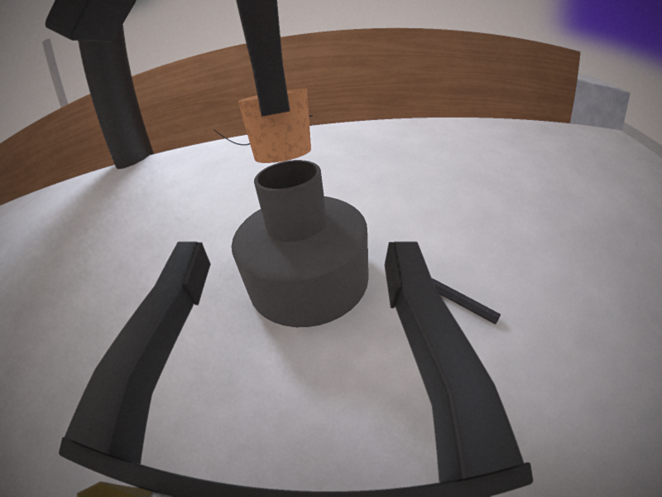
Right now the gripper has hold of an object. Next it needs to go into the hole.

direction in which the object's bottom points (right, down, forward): [0.12, 0.84, 0.54]
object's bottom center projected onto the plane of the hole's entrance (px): (286, 176)
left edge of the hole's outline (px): (257, 179)
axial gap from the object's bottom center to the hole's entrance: 12.8 mm
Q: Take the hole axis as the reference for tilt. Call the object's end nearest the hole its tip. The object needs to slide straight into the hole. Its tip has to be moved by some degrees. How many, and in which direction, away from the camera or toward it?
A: 6.9 degrees, away from the camera.
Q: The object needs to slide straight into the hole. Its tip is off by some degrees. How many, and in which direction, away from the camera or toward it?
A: 6.9 degrees, toward the camera.
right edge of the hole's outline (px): (316, 168)
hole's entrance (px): (286, 173)
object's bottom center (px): (282, 153)
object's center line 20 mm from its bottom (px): (275, 114)
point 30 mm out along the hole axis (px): (277, 119)
